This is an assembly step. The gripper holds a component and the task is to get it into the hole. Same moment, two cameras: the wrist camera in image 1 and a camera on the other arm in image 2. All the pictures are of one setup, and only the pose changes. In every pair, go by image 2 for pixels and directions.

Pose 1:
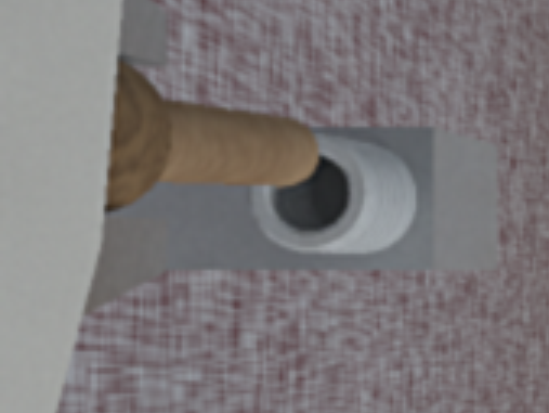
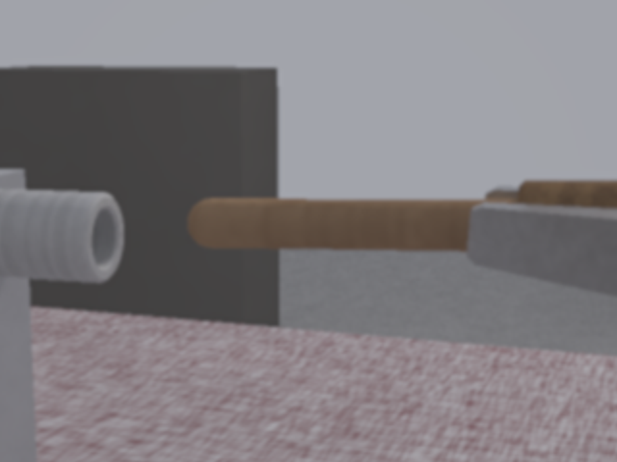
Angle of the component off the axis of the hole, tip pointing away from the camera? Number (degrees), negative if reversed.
-2

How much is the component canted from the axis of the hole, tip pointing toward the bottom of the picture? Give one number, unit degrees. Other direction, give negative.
+2

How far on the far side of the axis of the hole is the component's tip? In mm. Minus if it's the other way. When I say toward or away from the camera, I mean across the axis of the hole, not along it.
-3

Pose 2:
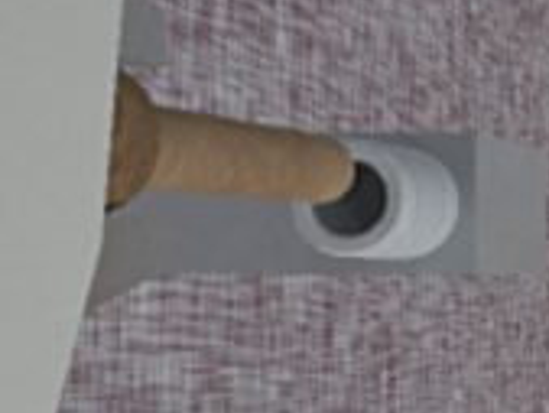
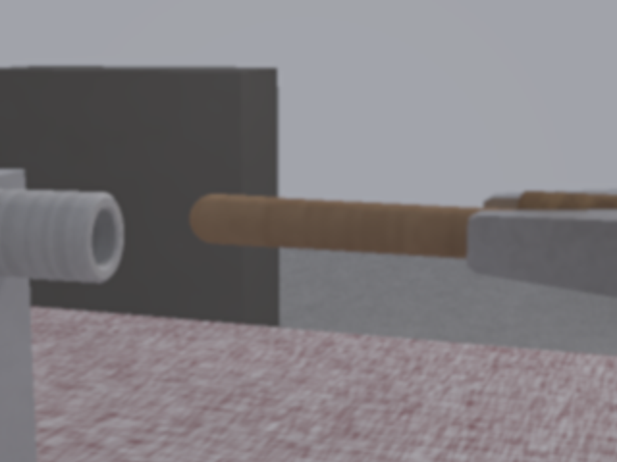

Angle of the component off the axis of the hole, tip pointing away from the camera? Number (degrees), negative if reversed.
0

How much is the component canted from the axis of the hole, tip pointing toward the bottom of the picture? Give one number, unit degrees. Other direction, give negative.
-1

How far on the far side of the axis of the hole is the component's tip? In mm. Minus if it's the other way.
-2

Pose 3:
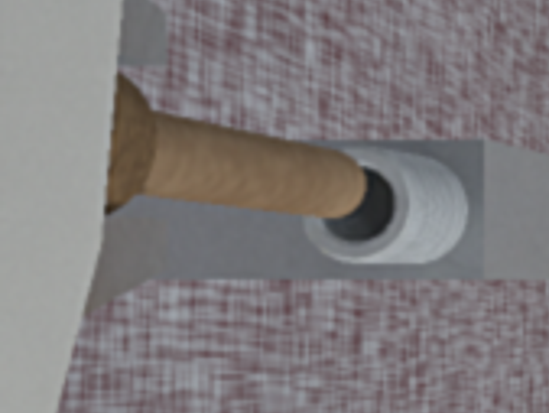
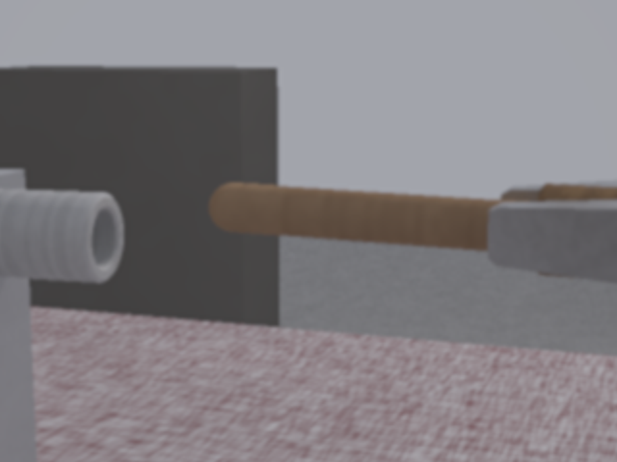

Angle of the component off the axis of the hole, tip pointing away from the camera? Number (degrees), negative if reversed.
+1

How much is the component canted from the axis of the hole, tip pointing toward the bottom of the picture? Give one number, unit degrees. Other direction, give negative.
-2

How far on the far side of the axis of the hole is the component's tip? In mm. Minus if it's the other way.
-1
